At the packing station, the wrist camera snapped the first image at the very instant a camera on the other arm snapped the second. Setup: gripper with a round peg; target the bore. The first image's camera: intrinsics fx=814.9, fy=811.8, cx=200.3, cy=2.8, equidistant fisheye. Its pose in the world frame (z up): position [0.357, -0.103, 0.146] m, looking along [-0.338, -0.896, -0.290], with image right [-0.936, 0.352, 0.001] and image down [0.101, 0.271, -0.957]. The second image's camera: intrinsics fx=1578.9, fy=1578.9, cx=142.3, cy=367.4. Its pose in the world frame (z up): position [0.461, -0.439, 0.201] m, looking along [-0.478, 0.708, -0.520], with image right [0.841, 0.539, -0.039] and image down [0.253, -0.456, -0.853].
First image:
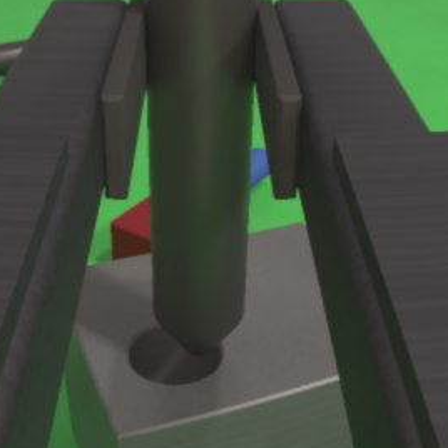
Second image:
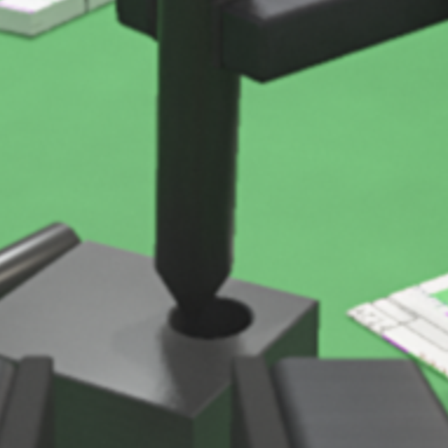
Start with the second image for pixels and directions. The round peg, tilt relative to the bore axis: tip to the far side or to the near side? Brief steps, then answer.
If it were straight, the round peg would be seen about 61° from end-on
It's seen about 63° from end-on
Its top leans 63 - 61 = 2° to the far side, so its tip points to the near side
Answer: near side
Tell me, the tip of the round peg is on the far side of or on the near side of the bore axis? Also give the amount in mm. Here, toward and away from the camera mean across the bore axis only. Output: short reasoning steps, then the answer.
The second image: tip at [192, 309], bore at [210, 317]
The first image: tip at [198, 346], bore at [174, 352]
Let g be the gap along the axis, d the offset away from the second image's camera, and s the offset to the right in the second image
s ≈ -3.5 mm
In the second image it looks 1.6 mm out along the axis: 0.87 g + 0.49 d = 1.6
In the first image it looks 0.9 mm out along the axis: 0.75 g - 0.43 d - 0.51 s = 0.9
Solving: g = 0.3 mm, d = 2.7 mm
Answer: far side, 2.7 mm
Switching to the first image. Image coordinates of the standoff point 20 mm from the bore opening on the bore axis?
[172, 261]
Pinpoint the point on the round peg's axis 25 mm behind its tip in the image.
[199, 237]
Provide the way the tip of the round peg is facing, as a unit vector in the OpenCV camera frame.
[-0.01, 0.94, 0.35]
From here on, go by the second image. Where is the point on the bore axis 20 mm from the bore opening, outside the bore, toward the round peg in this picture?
[208, 225]
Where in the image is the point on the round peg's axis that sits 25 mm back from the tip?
[195, 191]
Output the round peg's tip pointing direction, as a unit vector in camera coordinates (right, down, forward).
[-0.01, 0.88, 0.48]
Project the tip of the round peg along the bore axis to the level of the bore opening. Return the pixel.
[192, 311]
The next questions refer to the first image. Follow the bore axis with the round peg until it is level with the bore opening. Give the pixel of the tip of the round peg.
[198, 347]
